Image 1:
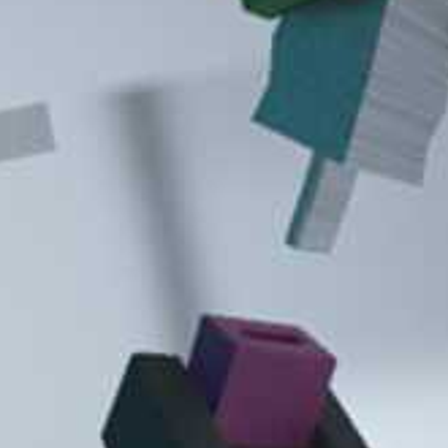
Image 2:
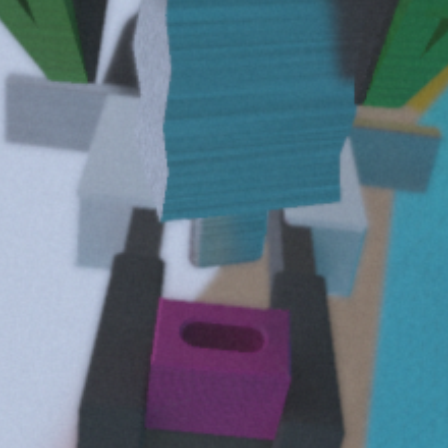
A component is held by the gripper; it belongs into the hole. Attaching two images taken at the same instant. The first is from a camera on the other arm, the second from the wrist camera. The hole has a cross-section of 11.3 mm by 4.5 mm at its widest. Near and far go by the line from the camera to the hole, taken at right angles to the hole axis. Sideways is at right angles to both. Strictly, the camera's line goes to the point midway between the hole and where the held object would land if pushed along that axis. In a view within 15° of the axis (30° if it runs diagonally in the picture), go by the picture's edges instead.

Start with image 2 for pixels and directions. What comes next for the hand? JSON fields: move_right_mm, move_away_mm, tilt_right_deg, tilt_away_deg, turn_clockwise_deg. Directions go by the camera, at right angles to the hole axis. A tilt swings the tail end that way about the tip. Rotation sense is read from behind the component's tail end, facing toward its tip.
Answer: {"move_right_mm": 1.5, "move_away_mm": -0.9, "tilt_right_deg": 4, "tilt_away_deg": -4, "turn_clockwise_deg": 17}

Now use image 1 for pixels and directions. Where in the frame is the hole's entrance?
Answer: (270, 334)

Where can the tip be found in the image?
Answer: (307, 248)

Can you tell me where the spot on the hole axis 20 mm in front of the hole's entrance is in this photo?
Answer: (306, 202)

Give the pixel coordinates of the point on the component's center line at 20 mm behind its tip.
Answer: (350, 113)

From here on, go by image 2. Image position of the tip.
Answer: (225, 257)

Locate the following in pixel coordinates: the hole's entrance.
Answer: (223, 334)

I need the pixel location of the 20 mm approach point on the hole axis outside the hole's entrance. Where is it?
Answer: (243, 230)

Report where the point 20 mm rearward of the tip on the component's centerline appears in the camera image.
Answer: (237, 125)

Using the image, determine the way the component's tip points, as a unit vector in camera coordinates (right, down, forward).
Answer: [-0.09, 0.79, 0.61]

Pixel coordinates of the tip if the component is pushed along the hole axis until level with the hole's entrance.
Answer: (214, 327)

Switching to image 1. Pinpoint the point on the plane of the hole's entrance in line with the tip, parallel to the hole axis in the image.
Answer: (281, 338)
